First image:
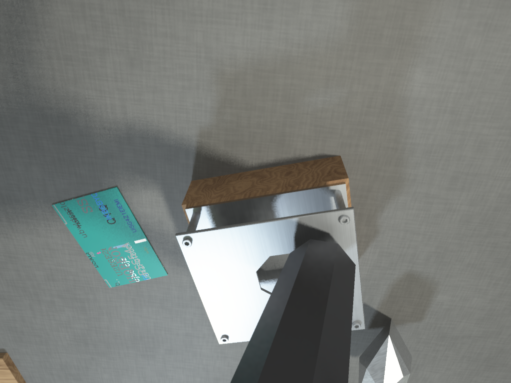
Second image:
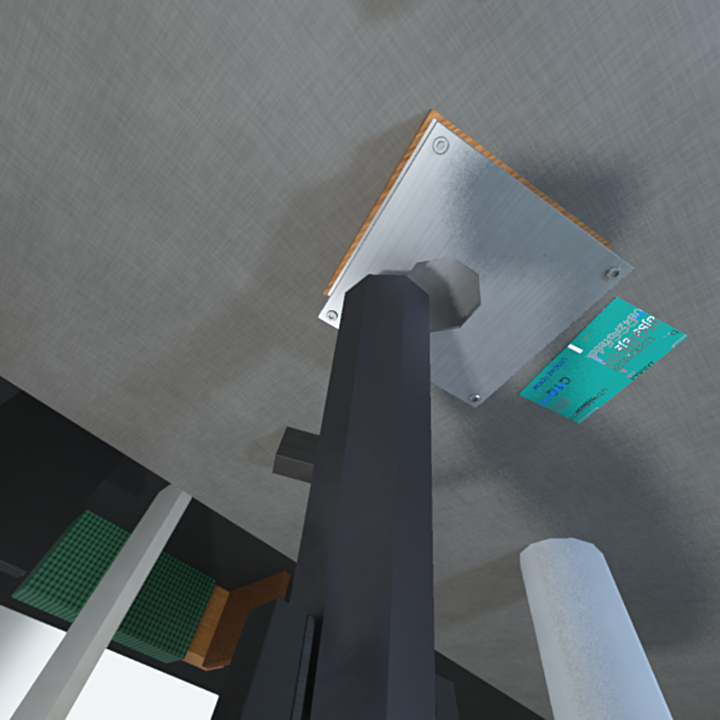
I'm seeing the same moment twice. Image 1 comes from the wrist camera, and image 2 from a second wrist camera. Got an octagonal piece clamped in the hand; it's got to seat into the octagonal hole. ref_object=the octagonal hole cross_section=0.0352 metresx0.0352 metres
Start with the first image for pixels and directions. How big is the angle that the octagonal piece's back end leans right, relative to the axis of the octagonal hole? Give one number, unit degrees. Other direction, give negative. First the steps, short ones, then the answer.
Tip at [320, 270]
50 mm back along its center line: [306, 327]
If it were straight, that would be at [333, 353]
The difference has a component of 24.6 px left
At about 2.43 px/mm, that's 24.6 / 2.43 = 10.1 mm
Its back end leans asin(10.1 / 50) = 12° that way, so its tip points right
=> -12
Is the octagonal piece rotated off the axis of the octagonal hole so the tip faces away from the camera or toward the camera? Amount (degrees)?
Away, 16°
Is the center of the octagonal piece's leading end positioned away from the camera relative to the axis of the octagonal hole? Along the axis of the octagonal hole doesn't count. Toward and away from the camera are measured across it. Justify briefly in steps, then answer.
The first image: tip at [320, 270], octagonal hole at [287, 277]
The second image: tip at [386, 306], octagonal hole at [439, 296]
Let g be the gap along the axis, d the offset away from the first image's camera, and s the offset to the right in the first image
s ≈ 18.5 mm
In the first image it looks -3.0 mm out along the axis: 0.69 g + 0.72 d - 0.04 s = -3.0
In the second image it looks 0.1 mm out along the axis: 0.43 g - 0.59 d - 0.68 s = 0.1
Solving: g = 10.9 mm, d = -13.6 mm
=> No
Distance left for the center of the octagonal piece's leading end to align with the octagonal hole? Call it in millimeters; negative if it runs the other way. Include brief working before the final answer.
Tip at [320, 270], octagonal hole at [287, 277]
Gap along the axis ≈ 11.1 mm
Pushed straight in, it lands at [318, 257]
Its miss has a component of 32.4 px right
Scale that way ≈ 1.75 px/mm
Offset = 32.4 / 1.75 = 18.5 mm
=> 18.5
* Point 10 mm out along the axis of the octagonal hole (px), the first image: [288, 289]
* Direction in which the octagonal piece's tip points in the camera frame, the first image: [0.28, -0.27, 0.92]
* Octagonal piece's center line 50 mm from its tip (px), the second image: [378, 409]
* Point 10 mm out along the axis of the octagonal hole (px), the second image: [440, 306]
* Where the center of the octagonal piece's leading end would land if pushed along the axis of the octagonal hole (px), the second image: [387, 295]
